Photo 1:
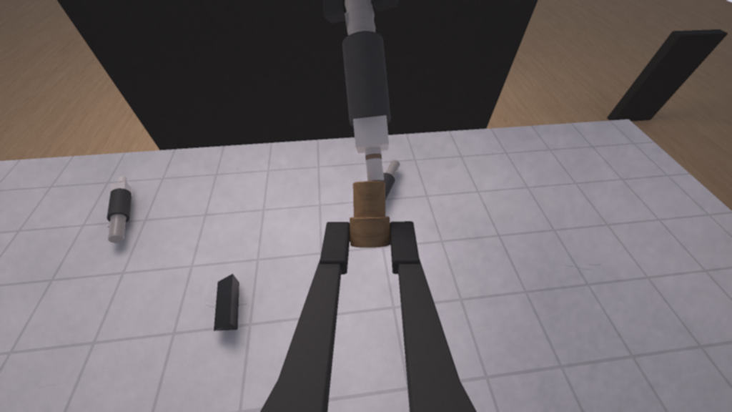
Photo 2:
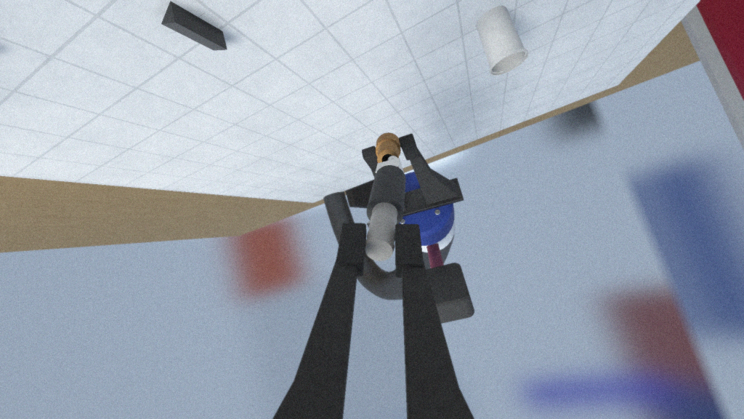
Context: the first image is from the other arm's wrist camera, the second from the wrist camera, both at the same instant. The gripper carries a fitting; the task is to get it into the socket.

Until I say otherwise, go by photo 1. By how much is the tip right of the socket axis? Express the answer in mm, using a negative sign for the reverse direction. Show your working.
Tip at [375, 180], socket at [368, 182]
Gap along the axis ≈ 0.4 mm
Pushed straight in, it lands at [375, 181]
Its miss has a component of 6.9 px right
Scale that way ≈ 2.62 px/mm
Offset = 6.9 / 2.62 = 2.6 mm
=> 2.6
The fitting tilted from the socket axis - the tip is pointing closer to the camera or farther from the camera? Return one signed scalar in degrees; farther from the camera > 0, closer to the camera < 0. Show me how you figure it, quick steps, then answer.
Tip at [375, 180]
50 mm back along its center line: [363, 51]
If it were straight, that would be at [373, 49]
The difference has a component of 1.1 px farther from the camera
At about 1.39 px/mm, that's 1.1 / 1.39 = 0.8 mm
Its back end leans asin(0.8 / 50) = 1° that way, so its tip points closer to the camera
=> -1
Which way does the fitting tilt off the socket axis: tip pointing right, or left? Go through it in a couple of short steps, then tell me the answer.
Tip at [375, 180]
50 mm back along its center line: [363, 51]
If it were straight, that would be at [373, 49]
The difference has a component of 9.6 px left
At about 2.62 px/mm, that's 9.6 / 2.62 = 3.7 mm
Its back end leans asin(3.7 / 50) = 4° that way, so its tip points right
=> Right
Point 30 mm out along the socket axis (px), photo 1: [367, 104]
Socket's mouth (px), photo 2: [388, 159]
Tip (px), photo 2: [393, 160]
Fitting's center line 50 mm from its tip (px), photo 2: [385, 209]
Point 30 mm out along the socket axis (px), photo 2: [387, 185]
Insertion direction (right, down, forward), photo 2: [0.05, -0.55, 0.84]
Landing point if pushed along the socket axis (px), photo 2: [393, 160]
